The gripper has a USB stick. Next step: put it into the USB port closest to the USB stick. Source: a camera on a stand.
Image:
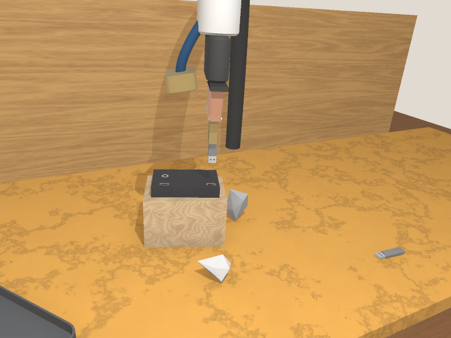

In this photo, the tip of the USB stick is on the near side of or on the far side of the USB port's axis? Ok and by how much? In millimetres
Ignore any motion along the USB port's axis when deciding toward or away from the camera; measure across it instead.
Unclear from this view: probably between 10 mm to the near side and 6 mm to the far side. A closer look or another angle would help.

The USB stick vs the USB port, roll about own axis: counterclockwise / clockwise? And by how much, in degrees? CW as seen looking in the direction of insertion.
Unclear from this view: somewhere between 29° clockwise and 31° counterclockwise. A closer look or another angle would help.

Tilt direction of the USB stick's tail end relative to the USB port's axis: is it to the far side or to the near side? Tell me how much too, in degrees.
Can't tell exactly from this view: probably between 6° to the near side and 24° to the far side. A closer look or another angle would help.

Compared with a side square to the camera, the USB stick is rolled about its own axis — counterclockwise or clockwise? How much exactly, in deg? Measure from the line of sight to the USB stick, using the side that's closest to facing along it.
Hard to tell from this view: somewhere between 8° clockwise and 52° counterclockwise. A closer look or another angle would help.
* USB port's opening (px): [211, 184]
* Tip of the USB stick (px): [212, 162]
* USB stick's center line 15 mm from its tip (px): [212, 153]
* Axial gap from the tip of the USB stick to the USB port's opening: 38 mm
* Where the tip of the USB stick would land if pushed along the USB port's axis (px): [211, 184]
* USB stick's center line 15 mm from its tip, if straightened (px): [212, 153]
